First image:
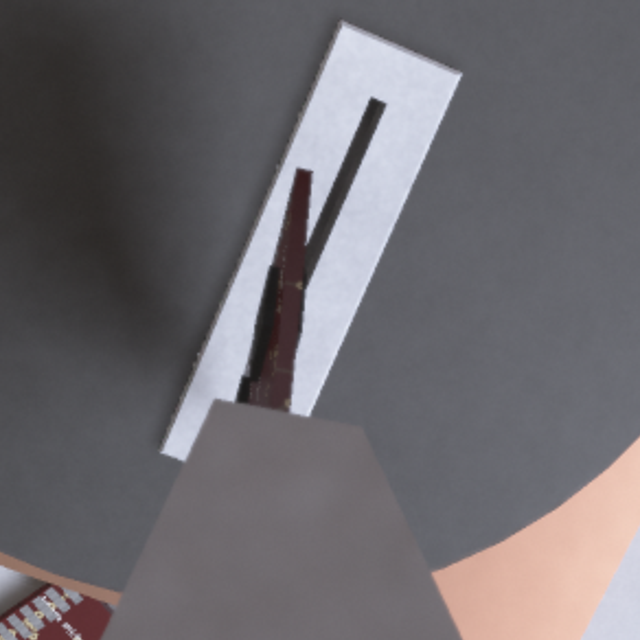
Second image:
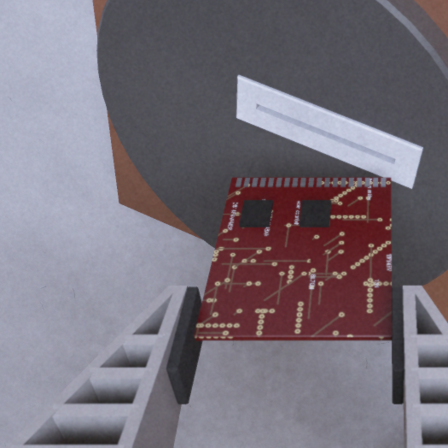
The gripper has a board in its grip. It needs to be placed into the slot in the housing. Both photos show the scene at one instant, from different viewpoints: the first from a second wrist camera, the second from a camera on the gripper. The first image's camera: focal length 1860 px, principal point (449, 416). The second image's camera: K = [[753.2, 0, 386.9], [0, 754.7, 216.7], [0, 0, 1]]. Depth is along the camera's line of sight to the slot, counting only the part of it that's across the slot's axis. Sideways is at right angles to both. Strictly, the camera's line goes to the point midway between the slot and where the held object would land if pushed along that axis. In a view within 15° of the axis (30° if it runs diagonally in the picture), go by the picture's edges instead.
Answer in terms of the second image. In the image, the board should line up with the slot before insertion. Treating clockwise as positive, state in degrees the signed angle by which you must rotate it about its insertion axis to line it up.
+10°

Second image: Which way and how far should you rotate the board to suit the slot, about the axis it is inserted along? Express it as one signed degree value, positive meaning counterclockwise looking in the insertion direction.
-10°

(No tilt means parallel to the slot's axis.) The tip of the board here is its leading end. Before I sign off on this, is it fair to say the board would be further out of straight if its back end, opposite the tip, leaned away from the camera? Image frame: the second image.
No

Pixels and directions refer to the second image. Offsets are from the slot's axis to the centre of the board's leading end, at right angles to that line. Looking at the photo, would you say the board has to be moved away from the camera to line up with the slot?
No

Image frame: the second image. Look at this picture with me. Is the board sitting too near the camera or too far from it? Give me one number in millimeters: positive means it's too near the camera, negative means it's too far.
-2.0 mm

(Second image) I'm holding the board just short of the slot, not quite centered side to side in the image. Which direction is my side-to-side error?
Rightward.

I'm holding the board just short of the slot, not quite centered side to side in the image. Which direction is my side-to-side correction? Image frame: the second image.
Leftward.

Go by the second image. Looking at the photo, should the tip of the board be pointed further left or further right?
It should be pointed further right.

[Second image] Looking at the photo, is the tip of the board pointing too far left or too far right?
It's pointing too far left.

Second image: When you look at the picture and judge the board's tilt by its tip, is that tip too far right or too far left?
The tip is too far left.
